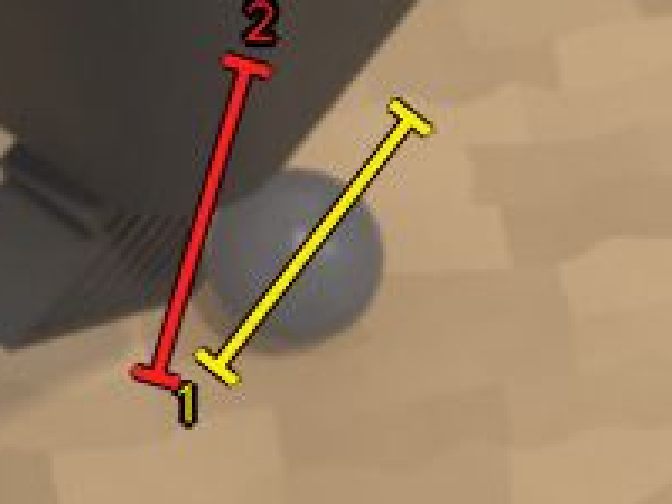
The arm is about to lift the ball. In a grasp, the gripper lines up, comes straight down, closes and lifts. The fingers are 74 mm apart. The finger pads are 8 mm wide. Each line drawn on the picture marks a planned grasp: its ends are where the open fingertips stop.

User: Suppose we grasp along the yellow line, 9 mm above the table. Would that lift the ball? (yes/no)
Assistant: yes
